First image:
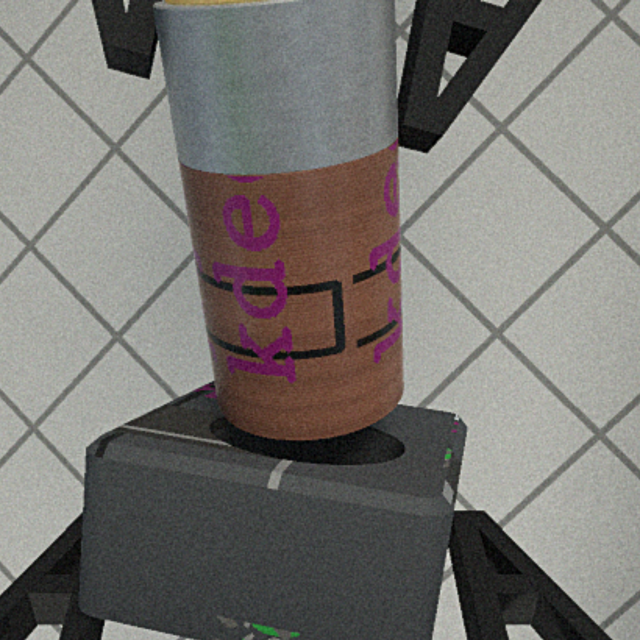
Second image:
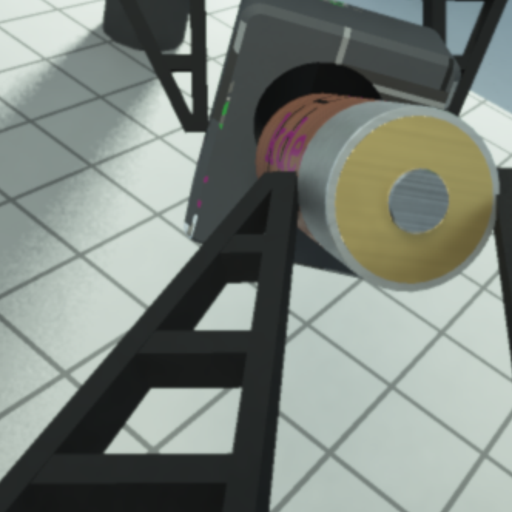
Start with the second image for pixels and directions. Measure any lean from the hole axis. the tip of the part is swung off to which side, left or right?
left

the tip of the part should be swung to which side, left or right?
right

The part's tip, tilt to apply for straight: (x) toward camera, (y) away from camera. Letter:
x

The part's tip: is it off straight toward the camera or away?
Away, by 16°.

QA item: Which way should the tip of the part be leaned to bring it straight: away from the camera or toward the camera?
The tip should be leaned 16° toward the camera.

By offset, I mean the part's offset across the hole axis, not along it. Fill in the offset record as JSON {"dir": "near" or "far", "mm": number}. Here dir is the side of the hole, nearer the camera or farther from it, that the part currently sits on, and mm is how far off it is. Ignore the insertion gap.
{"dir": "far", "mm": 5.0}

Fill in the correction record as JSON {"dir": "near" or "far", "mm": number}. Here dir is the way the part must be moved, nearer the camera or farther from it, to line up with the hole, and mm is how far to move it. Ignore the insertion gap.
{"dir": "near", "mm": 5.0}

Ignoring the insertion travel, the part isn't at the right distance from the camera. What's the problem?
It's too far from the camera.

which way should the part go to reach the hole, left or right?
right
